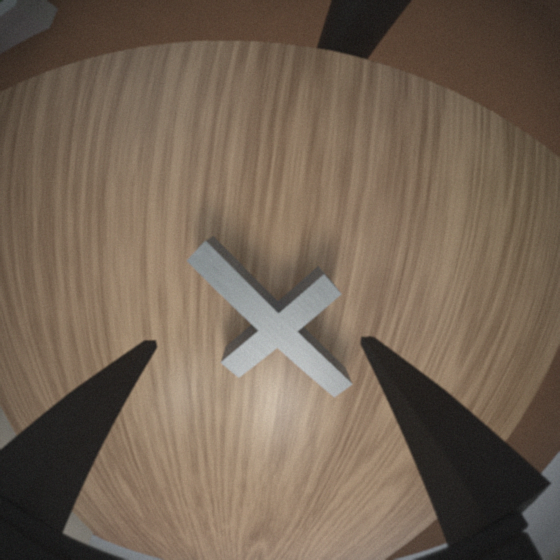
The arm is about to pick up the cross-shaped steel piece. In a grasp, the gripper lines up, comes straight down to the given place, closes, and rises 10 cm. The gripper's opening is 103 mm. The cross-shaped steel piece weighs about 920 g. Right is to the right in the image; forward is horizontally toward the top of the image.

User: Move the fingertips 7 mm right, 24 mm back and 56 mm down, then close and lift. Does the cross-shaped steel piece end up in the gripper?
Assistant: No

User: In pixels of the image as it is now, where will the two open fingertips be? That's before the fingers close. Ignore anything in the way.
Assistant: (200, 335) and (343, 331)

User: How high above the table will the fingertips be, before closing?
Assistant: 30 mm

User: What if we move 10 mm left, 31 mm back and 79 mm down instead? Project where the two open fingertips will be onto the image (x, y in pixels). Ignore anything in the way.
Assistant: (187, 329) and (314, 327)

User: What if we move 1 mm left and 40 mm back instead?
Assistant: (169, 401) and (349, 399)
